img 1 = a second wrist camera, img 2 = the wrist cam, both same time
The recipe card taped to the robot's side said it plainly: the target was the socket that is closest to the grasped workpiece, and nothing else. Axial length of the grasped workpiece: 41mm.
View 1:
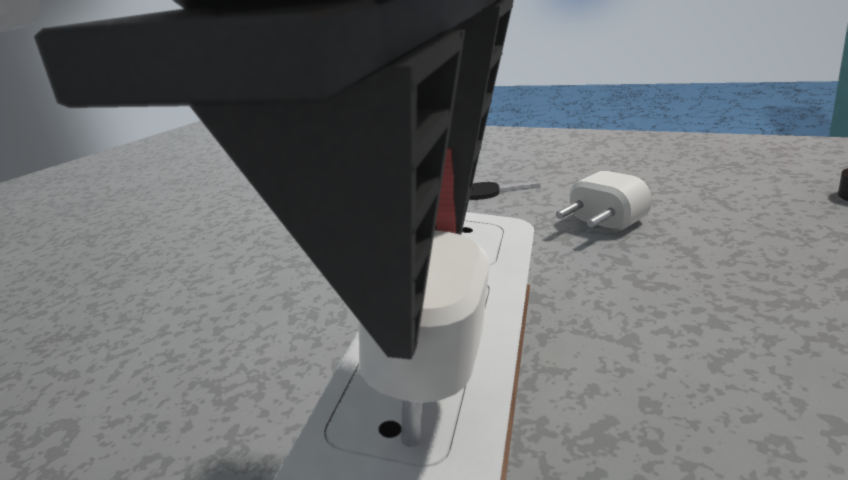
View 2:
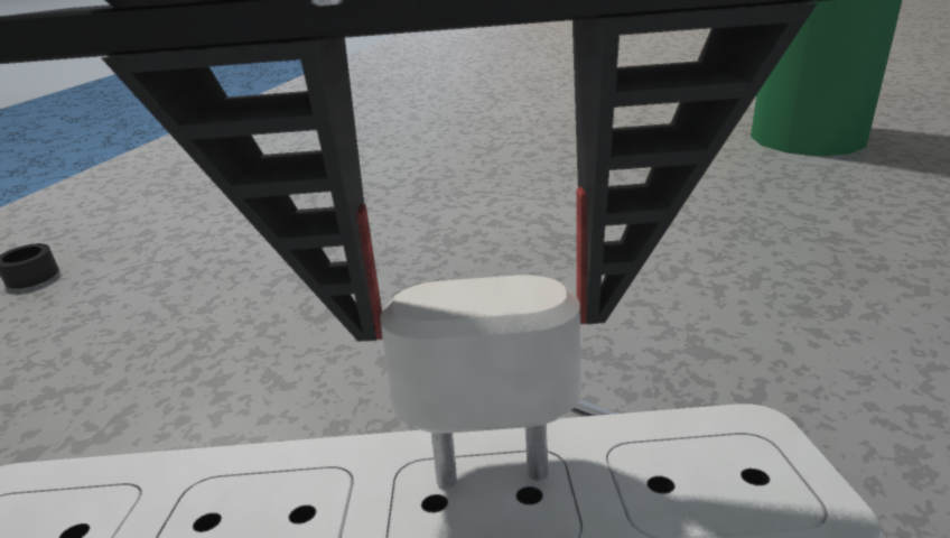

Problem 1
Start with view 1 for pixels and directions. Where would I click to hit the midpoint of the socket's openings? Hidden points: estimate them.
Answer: (400, 401)

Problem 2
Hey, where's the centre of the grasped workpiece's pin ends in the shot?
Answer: (420, 411)

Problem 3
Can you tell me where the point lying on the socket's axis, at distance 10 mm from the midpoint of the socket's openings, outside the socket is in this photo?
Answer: (401, 369)

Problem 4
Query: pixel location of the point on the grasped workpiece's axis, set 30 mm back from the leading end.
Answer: (425, 308)

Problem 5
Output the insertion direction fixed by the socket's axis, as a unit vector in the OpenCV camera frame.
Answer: [-0.03, 0.89, 0.46]

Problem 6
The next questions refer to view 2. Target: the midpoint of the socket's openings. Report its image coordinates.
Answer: (482, 499)

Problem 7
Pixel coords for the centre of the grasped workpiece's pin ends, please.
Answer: (492, 479)

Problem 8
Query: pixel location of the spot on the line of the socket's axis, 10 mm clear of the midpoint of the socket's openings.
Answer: (478, 457)

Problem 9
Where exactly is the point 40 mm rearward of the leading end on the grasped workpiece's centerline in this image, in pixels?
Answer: (479, 301)

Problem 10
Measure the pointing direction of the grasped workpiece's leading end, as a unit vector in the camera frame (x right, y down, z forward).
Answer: [0.07, 0.94, 0.33]

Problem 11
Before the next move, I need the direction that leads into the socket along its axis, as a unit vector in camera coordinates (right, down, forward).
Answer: [0.07, 0.94, 0.34]

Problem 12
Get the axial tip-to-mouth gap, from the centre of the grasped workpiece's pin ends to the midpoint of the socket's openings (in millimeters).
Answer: 0.2 mm

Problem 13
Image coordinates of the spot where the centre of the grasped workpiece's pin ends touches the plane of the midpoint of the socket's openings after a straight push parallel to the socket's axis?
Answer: (492, 479)

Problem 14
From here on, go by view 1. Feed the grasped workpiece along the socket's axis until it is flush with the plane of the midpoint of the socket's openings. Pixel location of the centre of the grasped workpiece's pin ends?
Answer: (420, 412)

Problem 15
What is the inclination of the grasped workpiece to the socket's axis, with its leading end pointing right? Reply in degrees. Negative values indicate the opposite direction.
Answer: -1

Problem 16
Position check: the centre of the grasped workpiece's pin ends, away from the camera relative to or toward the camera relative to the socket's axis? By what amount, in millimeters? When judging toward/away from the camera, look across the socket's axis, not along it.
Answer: Toward, 3.7 mm

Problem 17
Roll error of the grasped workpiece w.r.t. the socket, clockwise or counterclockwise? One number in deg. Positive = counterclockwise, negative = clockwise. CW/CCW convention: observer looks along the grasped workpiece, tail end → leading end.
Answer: -1

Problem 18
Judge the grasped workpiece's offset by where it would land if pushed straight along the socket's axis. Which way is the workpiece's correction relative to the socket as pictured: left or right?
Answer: Left

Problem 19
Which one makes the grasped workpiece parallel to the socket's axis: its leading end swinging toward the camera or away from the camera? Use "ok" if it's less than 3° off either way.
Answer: ok

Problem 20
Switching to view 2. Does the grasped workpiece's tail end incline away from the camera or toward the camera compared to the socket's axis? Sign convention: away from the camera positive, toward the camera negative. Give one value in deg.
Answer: 1

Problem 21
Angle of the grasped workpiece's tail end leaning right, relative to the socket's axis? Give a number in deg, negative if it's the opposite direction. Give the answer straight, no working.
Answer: 0

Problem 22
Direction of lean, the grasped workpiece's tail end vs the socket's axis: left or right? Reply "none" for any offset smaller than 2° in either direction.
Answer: none

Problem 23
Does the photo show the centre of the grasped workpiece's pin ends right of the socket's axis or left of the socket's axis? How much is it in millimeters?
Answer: Right, 2.5 mm

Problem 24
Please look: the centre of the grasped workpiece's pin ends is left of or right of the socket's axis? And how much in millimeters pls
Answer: Right, 2.5 mm
